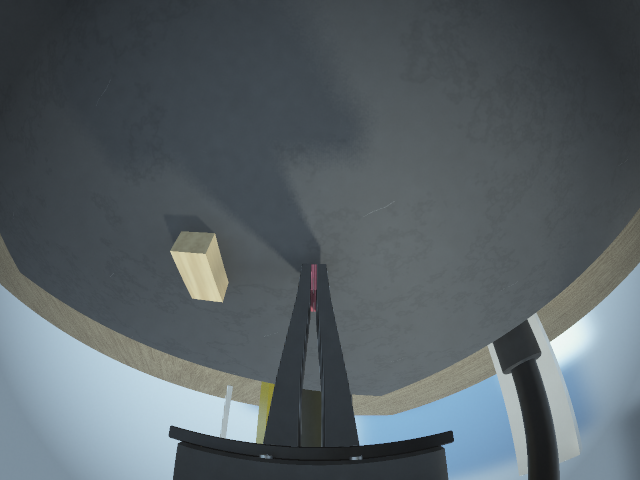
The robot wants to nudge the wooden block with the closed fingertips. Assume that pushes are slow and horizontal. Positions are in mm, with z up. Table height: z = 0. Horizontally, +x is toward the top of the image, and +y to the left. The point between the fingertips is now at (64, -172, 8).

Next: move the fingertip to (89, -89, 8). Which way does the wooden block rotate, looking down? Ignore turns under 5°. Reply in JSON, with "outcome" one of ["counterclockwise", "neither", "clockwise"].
{"outcome": "counterclockwise"}

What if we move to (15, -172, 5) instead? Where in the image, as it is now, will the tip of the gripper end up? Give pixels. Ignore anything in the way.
(315, 314)

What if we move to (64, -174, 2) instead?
(317, 268)
